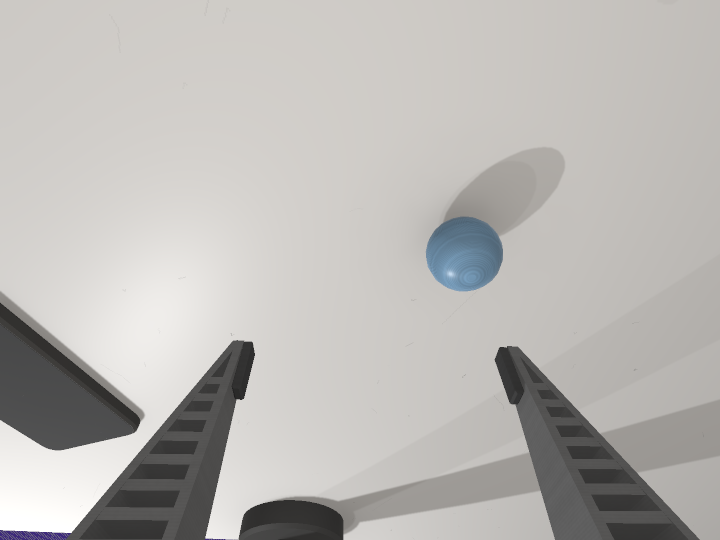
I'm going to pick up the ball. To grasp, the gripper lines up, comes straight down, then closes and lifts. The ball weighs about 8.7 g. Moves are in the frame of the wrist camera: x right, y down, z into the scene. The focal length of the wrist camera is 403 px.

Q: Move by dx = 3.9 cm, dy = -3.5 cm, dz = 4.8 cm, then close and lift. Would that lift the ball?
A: No

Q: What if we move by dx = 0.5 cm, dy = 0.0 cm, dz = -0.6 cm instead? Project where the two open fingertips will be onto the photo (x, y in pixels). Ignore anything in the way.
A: (269, 352) and (525, 357)

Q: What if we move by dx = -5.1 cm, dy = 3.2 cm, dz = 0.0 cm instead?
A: (57, 471) and (303, 474)

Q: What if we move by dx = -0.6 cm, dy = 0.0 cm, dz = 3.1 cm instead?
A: (260, 329) and (446, 333)

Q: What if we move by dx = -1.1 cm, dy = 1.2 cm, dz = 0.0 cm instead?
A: (211, 394) and (454, 398)
